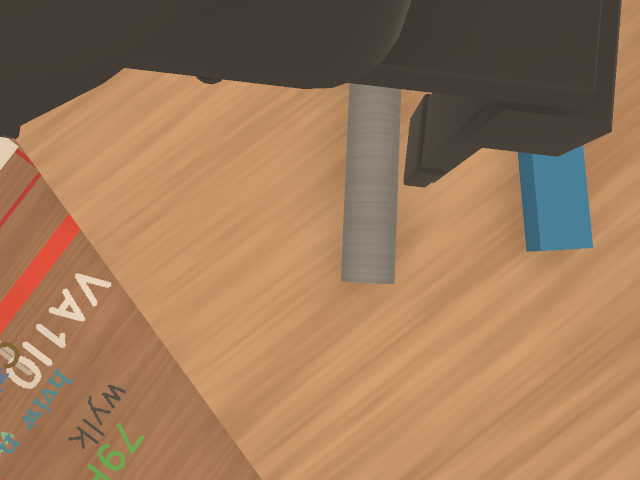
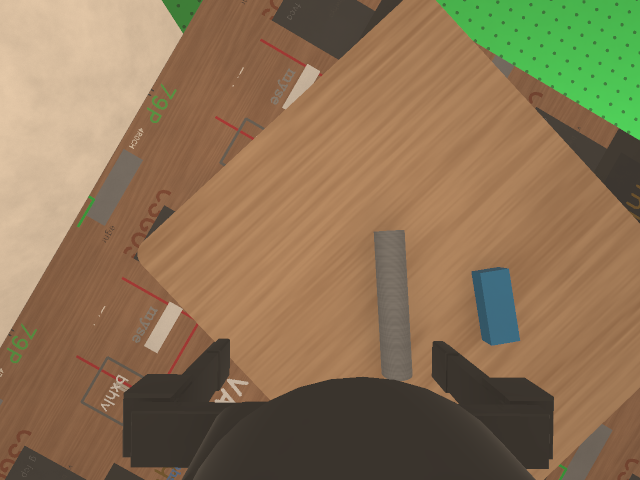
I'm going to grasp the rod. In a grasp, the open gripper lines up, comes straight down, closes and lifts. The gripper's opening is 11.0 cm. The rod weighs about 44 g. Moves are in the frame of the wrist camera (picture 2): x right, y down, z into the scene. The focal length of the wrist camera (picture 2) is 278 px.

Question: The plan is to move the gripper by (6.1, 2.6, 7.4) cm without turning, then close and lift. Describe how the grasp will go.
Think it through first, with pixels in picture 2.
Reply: Open fingertips: (334, 351) and (469, 352)
Their height above the table: 0.6 cm
Way in: clear.
The fingers overlap it by 1.8 cm from their tips.
Width at the pads: 2.6 cm
Once gripped, the pads press on it head-on.
Weight: about 44 g
Center of mass: (392, 302), 4.2 cm horizontally from the middle of where it's gripped
The pads can hold that.
Answer: It's held firmly, and lifts cleanly.
